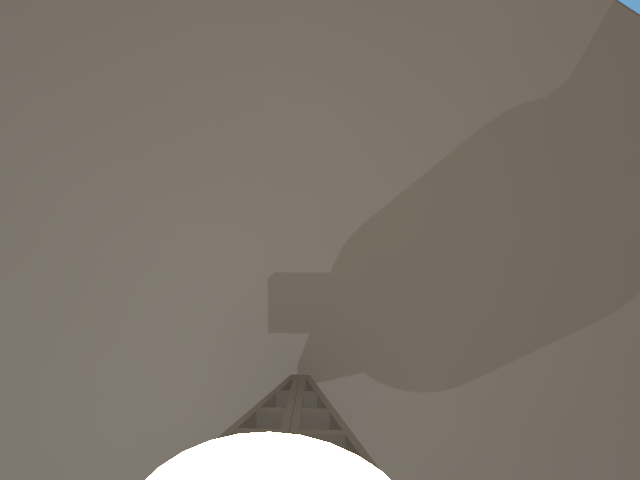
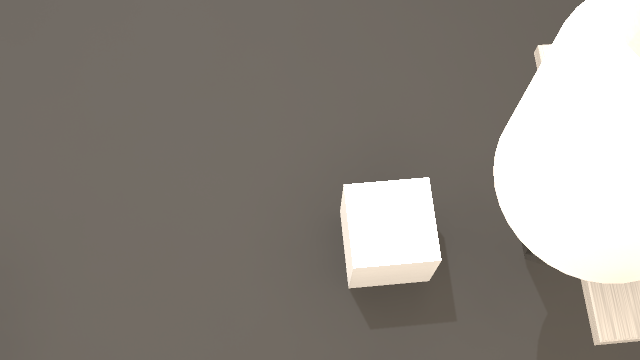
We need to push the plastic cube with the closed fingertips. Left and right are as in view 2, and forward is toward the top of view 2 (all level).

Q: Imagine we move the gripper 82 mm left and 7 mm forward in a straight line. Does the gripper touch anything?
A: Yes
